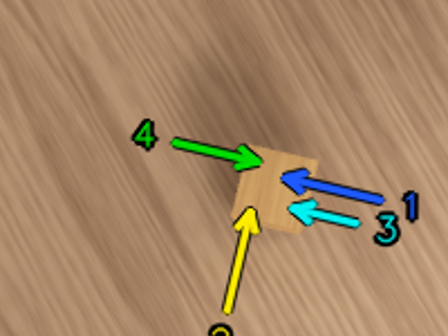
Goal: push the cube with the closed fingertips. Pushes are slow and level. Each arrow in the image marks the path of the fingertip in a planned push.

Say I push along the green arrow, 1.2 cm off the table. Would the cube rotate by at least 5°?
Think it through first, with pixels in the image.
The push goes from (175, 142) to (256, 161).
In the image, it goes mostly right.
The center of mass is at (273, 191).
The push's line passes above the center of mass.
Pushing right, above the center of mass, turns it clockwise.
Answer: Yes
